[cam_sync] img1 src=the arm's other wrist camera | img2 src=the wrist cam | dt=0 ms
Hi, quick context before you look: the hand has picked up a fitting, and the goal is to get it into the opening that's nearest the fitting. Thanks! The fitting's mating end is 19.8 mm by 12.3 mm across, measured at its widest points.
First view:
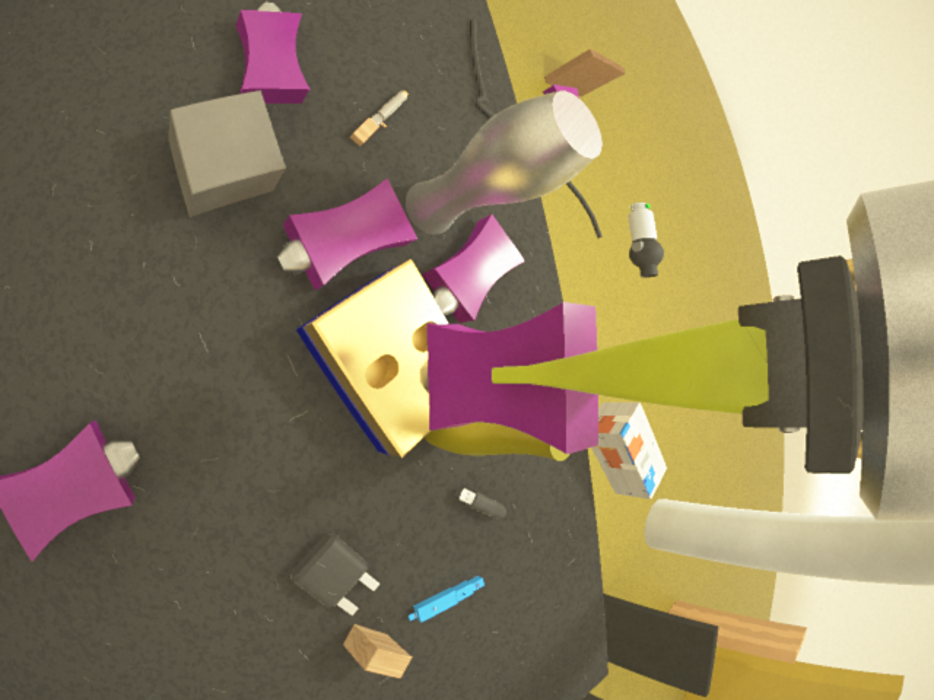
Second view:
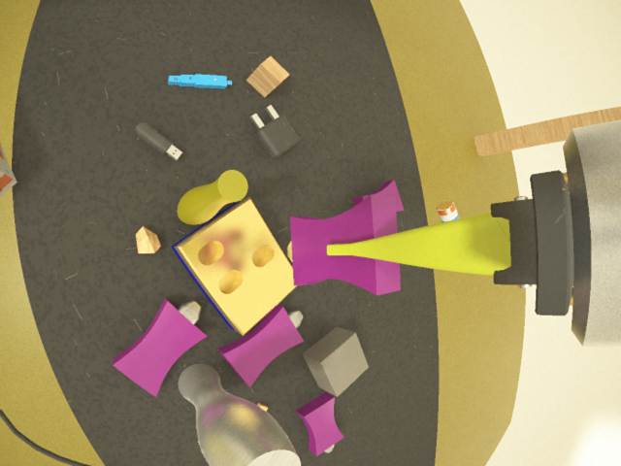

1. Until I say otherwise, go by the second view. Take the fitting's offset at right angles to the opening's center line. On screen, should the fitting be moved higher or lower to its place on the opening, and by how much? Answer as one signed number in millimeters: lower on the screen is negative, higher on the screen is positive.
-3.7 mm

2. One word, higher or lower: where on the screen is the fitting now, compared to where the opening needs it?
higher

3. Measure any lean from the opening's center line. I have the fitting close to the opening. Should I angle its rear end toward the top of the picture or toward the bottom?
Bottom

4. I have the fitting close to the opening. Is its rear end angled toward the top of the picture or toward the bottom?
Top

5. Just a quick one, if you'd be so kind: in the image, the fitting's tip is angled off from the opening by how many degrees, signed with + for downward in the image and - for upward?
+2°

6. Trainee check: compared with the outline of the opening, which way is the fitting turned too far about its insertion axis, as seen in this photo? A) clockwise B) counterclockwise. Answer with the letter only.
B

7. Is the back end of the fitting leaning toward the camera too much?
Yes

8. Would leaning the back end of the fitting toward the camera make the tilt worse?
Yes

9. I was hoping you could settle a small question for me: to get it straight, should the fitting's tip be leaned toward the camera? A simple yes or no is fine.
Yes
